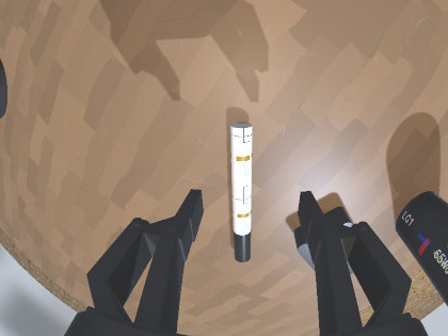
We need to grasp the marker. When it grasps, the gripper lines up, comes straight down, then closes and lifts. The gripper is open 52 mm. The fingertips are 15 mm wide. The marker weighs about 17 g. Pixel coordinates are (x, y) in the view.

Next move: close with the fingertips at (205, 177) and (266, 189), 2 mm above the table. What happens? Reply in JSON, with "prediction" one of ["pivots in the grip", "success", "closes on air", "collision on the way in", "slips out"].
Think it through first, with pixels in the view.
Way in: clear.
The fingers overlap it by 14 mm from their tips.
Width at the pads: 19 mm
Once gripped, the pads press on it head-on.
Weight: about 17 g
Center of mass: (241, 204), 16 mm horizontally from the middle of where it's gripped
The pads can hold that.
Answer: {"prediction": "success"}
